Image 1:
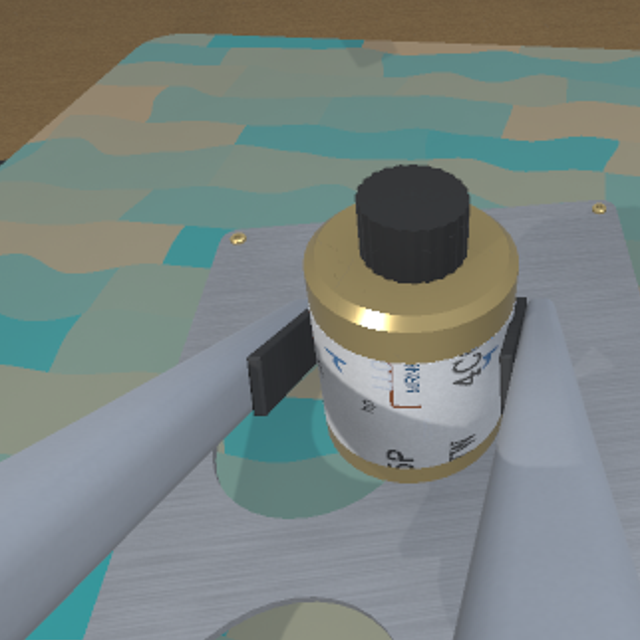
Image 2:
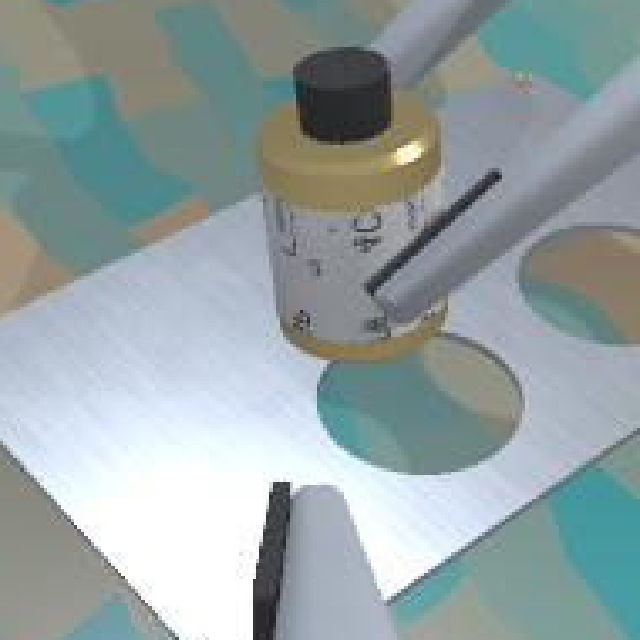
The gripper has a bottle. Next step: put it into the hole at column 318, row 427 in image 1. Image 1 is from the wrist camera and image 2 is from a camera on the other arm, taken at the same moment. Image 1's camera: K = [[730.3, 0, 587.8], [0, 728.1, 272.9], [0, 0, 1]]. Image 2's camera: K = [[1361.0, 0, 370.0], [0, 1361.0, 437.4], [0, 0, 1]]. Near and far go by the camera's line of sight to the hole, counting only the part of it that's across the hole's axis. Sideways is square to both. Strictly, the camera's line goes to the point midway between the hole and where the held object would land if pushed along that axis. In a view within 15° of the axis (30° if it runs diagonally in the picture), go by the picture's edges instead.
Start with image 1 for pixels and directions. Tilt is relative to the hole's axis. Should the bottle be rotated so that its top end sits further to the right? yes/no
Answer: no
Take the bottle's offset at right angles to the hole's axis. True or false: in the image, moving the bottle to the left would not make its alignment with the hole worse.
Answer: True
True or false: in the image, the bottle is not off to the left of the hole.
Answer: True
